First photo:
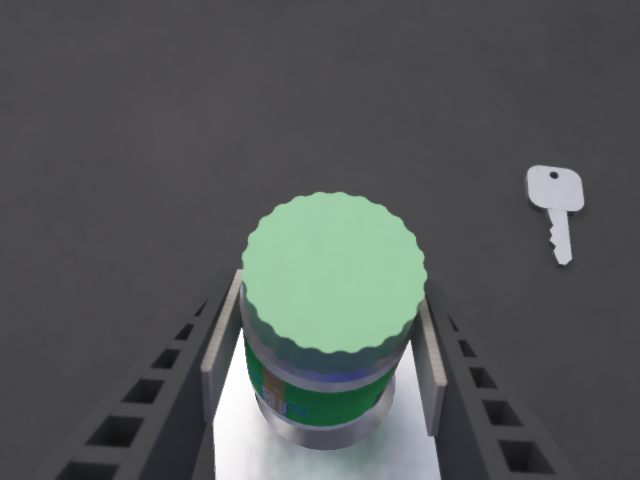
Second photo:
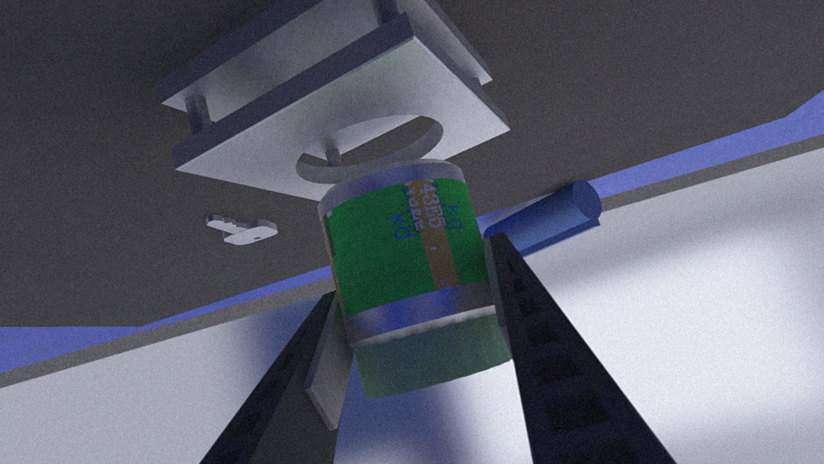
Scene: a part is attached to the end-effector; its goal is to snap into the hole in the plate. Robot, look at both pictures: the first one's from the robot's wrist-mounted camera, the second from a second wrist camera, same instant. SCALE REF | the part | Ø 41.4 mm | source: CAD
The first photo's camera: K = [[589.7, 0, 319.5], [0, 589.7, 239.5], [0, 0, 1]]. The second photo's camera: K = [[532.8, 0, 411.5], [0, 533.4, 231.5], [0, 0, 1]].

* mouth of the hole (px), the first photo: (324, 376)
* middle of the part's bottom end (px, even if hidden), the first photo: (319, 359)
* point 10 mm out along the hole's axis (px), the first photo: (325, 364)
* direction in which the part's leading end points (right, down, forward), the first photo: [-0.06, 0.54, 0.84]
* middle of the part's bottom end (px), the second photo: (389, 186)
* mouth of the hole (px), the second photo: (370, 153)
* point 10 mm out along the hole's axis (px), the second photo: (380, 185)
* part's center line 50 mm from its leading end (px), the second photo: (435, 364)
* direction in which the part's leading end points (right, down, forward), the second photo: [-0.25, -0.95, 0.20]
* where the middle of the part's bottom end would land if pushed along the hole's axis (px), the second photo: (378, 151)
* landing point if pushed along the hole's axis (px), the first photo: (318, 372)
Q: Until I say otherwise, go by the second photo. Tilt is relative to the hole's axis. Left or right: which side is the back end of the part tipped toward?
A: Left
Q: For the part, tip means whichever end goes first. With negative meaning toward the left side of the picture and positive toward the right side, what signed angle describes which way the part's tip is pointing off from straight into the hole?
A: +2°
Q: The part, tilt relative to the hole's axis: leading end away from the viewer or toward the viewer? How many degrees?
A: toward, 1°
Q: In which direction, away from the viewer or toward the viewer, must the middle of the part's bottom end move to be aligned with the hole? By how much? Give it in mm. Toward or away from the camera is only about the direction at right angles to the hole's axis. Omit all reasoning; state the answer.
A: toward, 0.8 mm
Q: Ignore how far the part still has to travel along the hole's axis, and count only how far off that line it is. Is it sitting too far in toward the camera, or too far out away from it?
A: Too far out away from it
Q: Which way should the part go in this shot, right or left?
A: It should go left.
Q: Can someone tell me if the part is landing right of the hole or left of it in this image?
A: It's landing right of it.
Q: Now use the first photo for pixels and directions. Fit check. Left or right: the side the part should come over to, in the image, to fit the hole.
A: Right
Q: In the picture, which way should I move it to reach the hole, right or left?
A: right
